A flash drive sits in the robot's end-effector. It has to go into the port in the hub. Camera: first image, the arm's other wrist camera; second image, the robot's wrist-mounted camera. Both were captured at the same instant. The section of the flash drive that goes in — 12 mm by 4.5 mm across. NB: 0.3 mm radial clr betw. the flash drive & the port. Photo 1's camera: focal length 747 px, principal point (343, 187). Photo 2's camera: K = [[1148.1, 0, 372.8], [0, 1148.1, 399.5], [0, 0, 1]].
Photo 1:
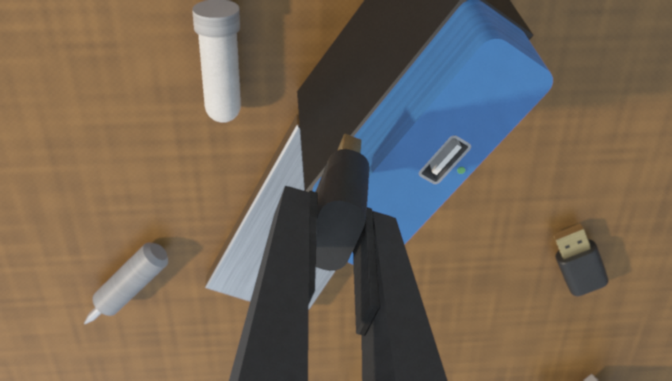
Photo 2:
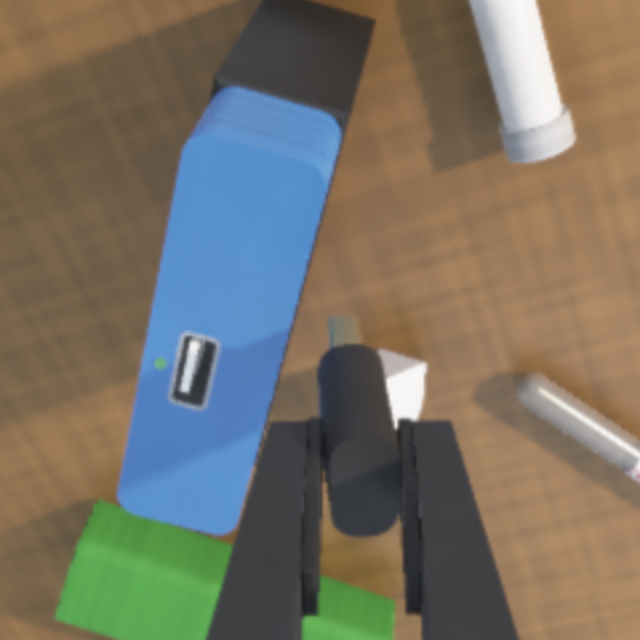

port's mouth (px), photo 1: (444, 160)
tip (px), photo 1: (344, 157)
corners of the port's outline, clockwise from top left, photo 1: (453, 137), (469, 146), (436, 182), (420, 173)
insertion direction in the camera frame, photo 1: [-0.09, -0.59, 0.80]
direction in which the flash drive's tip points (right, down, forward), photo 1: [0.06, -0.50, 0.86]
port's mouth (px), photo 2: (193, 371)
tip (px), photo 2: (343, 348)
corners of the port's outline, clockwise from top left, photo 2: (185, 334), (217, 343), (202, 407), (171, 399)
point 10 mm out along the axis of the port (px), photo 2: (180, 405)
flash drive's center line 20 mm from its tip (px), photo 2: (355, 424)
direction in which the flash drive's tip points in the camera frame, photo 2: [-0.11, -0.57, 0.81]
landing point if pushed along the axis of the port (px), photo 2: (343, 345)
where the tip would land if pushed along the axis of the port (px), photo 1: (344, 155)

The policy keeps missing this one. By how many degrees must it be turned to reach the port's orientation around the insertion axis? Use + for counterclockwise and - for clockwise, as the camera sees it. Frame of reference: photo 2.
-15°

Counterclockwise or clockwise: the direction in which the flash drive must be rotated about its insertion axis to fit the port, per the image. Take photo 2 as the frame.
clockwise

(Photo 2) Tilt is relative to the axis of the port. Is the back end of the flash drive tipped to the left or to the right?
right

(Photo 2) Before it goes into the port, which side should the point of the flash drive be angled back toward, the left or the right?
It should be angled back toward the right.

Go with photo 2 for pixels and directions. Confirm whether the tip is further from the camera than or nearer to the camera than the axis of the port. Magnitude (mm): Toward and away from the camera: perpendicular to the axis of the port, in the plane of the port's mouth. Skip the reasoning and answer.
13 mm nearer

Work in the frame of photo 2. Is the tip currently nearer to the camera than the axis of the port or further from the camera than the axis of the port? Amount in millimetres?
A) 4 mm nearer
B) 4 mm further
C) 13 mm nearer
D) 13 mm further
C

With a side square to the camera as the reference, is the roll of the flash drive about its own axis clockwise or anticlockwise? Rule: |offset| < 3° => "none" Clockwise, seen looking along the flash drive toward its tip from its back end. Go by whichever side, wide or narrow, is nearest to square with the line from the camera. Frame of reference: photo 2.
clockwise

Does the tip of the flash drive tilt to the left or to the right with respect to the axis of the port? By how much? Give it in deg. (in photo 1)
7° right

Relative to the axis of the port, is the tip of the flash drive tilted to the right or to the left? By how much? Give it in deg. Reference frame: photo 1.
7° right
